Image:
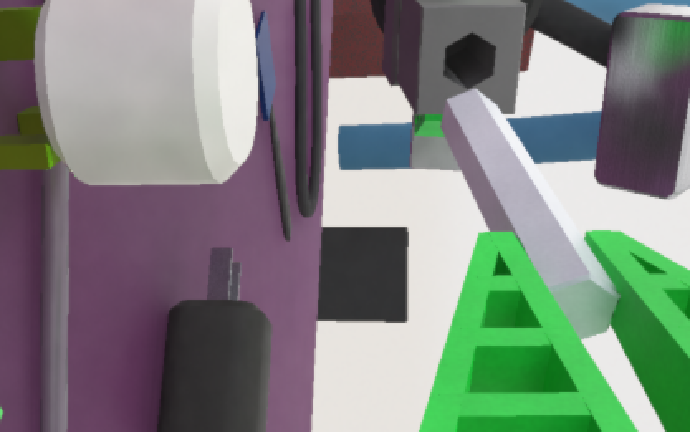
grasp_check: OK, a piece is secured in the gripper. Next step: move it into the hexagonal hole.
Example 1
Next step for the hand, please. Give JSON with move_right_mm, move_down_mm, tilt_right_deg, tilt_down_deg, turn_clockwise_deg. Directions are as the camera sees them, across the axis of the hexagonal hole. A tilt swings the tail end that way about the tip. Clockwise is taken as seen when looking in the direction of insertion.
{"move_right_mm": 1.9, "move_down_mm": -8.2, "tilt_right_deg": -1, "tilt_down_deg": -6, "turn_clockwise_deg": -7}
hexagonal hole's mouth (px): [469, 61]
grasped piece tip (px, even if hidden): [467, 115]
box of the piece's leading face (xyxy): [443, 91, 492, 137]
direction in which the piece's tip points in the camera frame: [0.01, -0.50, 0.87]
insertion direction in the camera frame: [0.03, -0.40, 0.91]
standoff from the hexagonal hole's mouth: 11.8 mm
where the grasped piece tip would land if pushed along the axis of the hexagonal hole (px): [456, 100]
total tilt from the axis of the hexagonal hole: 6 degrees
